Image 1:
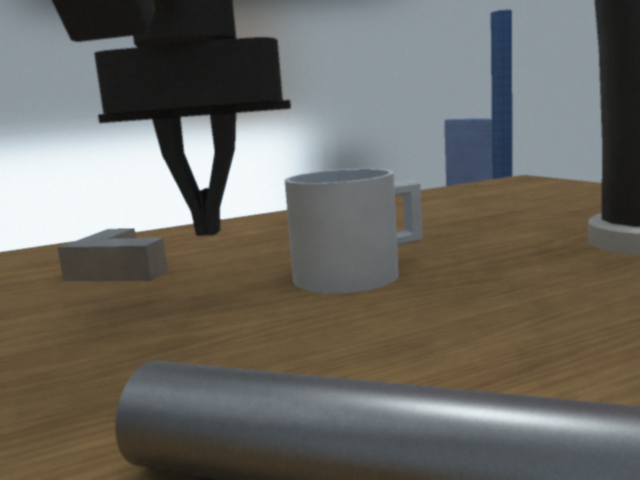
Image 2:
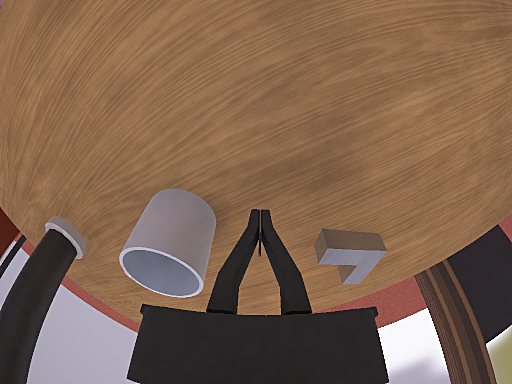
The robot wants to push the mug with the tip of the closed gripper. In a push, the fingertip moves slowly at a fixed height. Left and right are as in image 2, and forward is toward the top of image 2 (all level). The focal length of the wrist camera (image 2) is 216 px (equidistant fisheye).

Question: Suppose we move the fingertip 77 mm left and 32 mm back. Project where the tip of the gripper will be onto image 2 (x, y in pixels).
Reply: (174, 240)

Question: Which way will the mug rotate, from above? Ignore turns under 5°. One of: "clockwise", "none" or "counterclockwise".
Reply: counterclockwise
